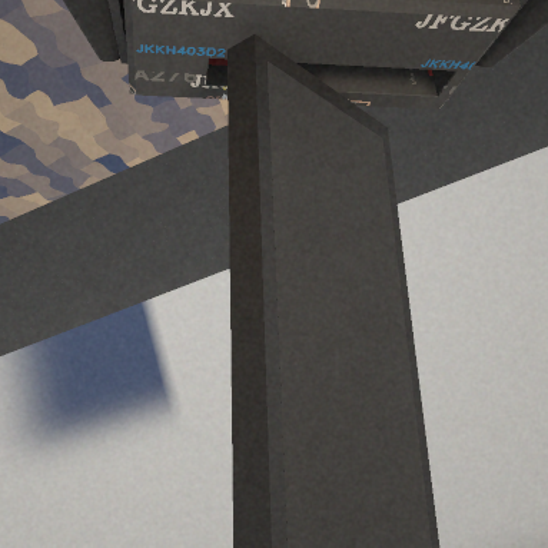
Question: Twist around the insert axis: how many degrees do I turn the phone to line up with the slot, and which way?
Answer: 41°, counterclockwise

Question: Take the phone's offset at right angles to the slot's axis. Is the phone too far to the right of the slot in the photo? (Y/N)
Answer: N

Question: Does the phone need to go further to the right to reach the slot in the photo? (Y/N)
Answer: Y

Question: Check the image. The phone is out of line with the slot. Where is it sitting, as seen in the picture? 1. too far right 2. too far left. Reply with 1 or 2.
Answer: 2

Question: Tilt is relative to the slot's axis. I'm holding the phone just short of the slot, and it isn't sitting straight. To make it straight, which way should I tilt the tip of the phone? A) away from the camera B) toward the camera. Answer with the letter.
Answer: A

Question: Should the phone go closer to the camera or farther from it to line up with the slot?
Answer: Closer

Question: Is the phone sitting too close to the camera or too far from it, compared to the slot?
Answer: Too far

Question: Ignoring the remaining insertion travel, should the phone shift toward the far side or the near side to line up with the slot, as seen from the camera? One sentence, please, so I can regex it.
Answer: It should shift toward the near side.
